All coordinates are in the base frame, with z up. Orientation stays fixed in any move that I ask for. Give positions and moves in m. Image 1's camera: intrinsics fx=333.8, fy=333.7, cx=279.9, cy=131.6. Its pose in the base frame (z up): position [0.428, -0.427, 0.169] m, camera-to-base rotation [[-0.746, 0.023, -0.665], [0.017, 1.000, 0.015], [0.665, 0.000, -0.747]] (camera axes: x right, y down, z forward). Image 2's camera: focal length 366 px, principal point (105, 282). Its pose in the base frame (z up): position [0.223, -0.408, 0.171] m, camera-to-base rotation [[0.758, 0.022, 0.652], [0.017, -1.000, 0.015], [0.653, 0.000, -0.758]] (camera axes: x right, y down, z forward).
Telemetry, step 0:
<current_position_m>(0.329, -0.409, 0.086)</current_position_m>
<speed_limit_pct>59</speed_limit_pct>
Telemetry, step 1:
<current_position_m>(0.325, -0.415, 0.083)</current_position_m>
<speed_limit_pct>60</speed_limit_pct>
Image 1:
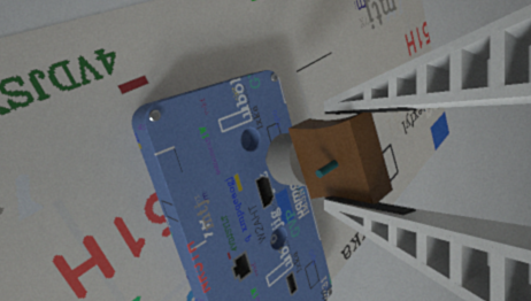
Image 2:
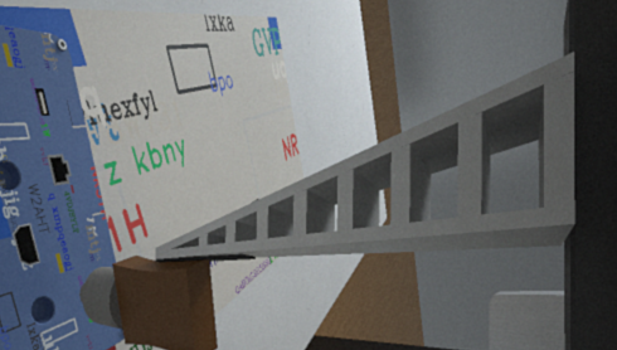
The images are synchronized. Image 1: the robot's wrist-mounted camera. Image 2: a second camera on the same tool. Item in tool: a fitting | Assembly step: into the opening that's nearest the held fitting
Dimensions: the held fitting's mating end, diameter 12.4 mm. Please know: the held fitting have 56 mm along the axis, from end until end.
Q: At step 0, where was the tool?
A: (0.329, -0.409, 0.086)
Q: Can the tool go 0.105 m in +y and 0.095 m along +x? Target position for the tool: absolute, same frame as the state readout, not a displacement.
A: (0.420, -0.310, 0.083)
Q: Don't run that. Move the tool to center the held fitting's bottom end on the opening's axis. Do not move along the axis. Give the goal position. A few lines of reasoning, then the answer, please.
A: Now at (0.325, -0.415, 0.083)
Move by (-0.006, -0.009, 0.000)
x: 0.325 - 0.006 = 0.319
y: -0.415 - 0.009 = -0.424
z: 0.083 + 0.000 = 0.083
Final answer: (0.319, -0.424, 0.083)
